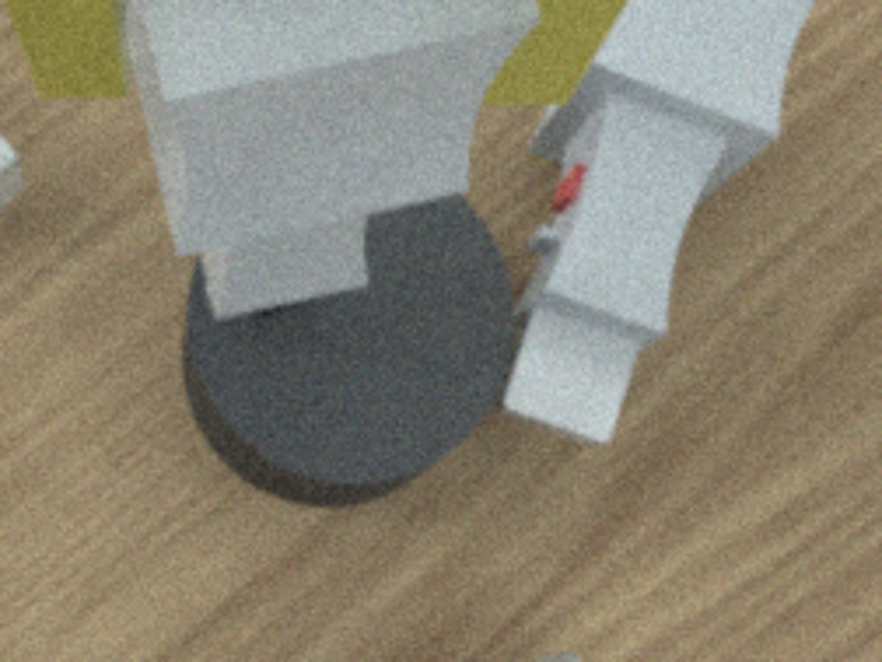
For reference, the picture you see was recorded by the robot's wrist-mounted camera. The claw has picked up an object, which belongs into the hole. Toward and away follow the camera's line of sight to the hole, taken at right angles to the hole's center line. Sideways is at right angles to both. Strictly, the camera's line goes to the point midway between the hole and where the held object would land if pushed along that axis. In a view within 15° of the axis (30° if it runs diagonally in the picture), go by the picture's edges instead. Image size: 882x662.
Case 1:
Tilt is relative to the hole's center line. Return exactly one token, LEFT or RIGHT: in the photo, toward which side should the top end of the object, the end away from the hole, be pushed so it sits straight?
RIGHT
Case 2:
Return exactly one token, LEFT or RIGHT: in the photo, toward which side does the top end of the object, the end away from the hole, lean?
LEFT
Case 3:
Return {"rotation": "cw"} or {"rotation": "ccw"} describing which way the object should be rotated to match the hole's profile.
{"rotation": "ccw"}
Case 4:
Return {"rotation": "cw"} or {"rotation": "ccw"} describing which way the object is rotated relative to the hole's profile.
{"rotation": "cw"}
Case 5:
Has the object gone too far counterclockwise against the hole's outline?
No
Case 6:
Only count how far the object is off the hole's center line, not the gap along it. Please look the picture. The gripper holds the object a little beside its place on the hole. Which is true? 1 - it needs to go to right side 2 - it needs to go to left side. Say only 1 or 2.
1
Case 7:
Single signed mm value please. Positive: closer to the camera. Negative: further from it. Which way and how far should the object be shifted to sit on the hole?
-5.5
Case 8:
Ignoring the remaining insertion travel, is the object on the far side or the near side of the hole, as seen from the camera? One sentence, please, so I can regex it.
It is on the near side.
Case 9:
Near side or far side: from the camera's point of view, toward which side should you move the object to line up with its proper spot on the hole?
Far side
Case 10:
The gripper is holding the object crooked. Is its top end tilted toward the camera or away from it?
away
